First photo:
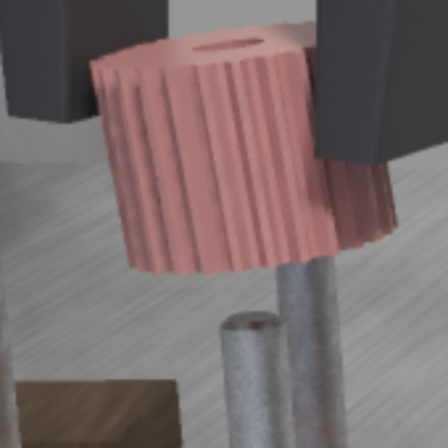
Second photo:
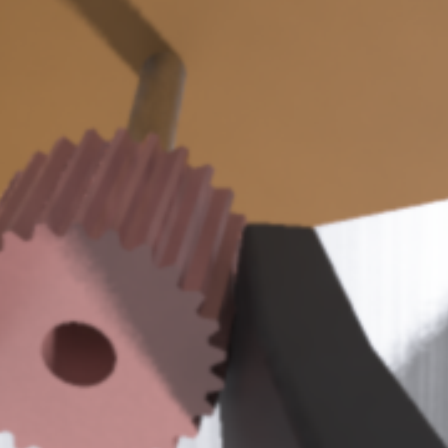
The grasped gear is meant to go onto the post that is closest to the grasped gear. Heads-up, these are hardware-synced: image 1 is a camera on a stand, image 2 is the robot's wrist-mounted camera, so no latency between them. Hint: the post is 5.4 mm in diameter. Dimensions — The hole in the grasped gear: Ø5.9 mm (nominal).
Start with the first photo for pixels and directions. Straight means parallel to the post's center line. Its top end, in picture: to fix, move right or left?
right
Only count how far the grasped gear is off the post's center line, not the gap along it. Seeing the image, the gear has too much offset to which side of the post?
The right
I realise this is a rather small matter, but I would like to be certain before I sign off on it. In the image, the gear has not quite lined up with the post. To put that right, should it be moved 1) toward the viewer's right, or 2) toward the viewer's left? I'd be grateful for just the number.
2
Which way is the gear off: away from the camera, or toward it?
away
